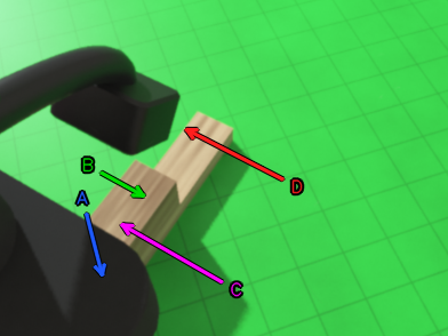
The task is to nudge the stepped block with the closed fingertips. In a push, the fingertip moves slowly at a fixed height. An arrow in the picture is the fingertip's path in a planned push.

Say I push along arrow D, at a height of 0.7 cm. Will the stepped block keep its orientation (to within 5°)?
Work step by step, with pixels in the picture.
The push goes from [282, 179] to [186, 129].
In the picture, it goes mostly left.
The center of mass is at [151, 203]. Projected to the push's height, it's at [153, 210].
The push's line passes above the center of mass.
Pushing left, above the center of mass, turns it counterclockwise.
Answer: No
